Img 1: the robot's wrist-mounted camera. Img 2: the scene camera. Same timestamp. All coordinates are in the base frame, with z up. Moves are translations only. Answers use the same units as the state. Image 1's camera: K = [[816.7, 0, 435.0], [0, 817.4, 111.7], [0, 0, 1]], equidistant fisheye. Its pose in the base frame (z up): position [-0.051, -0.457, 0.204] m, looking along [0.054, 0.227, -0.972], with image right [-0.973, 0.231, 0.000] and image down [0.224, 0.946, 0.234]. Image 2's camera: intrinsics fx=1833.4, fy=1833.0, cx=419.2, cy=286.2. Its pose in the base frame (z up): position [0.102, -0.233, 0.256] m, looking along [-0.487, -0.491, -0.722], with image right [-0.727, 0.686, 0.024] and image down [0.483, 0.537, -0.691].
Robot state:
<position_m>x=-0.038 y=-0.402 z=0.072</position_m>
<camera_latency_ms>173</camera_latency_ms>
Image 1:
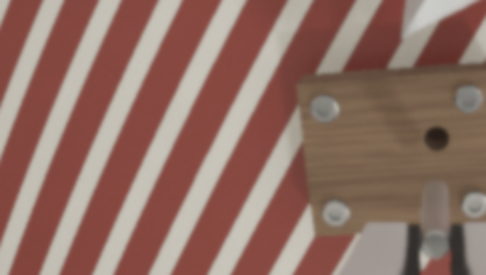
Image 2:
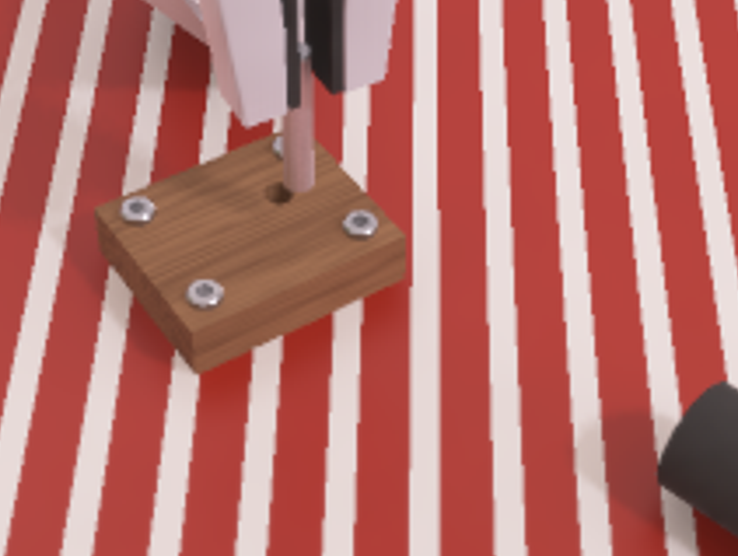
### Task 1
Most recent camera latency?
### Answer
173 ms
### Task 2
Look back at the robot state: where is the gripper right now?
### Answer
x=-0.038 y=-0.402 z=0.072
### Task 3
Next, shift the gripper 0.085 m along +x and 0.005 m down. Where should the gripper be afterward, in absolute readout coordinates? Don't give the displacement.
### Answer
x=0.047 y=-0.402 z=0.067
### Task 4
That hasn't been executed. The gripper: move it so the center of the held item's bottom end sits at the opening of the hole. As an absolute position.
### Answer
x=-0.040 y=-0.410 z=0.063
